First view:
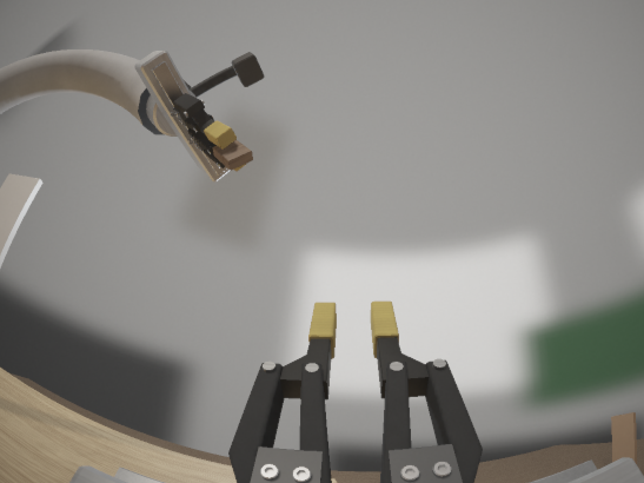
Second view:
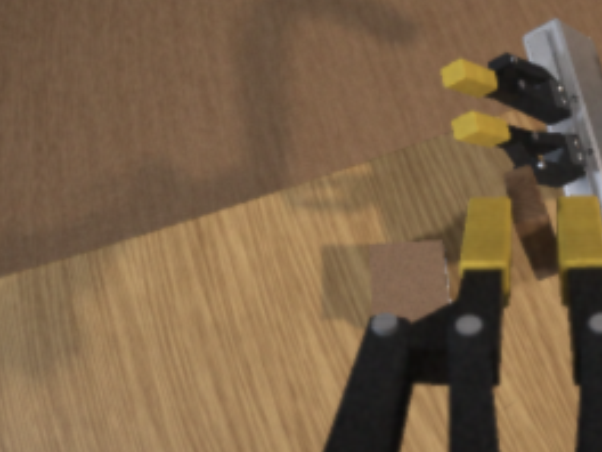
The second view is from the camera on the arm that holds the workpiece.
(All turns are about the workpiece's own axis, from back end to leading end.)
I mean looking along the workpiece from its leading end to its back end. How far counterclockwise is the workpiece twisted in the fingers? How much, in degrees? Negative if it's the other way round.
-17

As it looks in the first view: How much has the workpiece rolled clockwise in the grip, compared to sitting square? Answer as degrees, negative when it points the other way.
17

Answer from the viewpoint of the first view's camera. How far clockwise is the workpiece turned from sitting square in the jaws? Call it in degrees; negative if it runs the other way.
17
